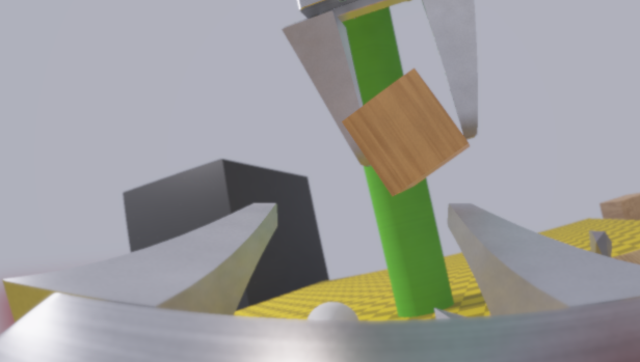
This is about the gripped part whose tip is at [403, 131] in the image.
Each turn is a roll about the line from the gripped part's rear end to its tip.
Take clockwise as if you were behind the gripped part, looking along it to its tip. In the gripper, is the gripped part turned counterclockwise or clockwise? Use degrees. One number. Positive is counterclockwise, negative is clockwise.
-20
